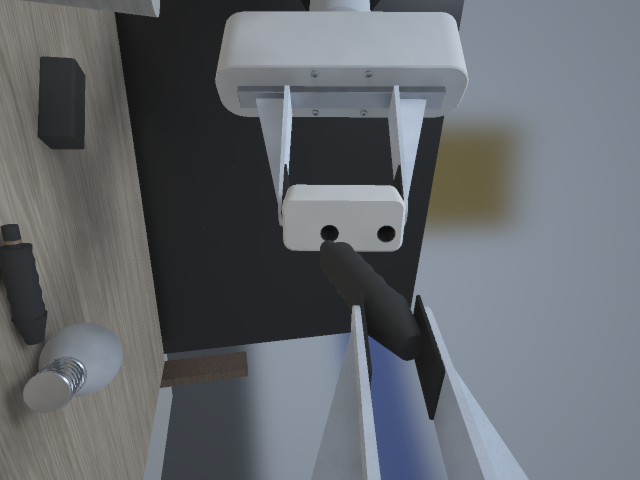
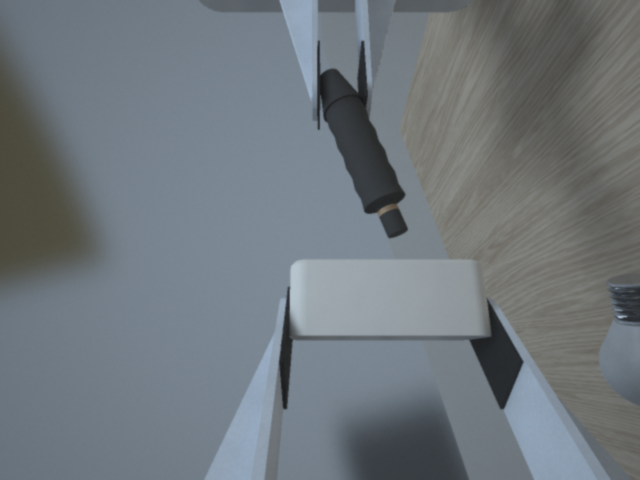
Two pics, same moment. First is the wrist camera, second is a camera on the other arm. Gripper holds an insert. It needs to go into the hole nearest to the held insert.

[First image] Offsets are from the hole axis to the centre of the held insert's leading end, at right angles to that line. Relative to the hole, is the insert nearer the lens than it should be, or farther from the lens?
Farther

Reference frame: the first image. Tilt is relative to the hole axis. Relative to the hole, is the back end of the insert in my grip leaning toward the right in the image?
Yes

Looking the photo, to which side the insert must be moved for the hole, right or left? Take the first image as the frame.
Right

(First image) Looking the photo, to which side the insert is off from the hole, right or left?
Left
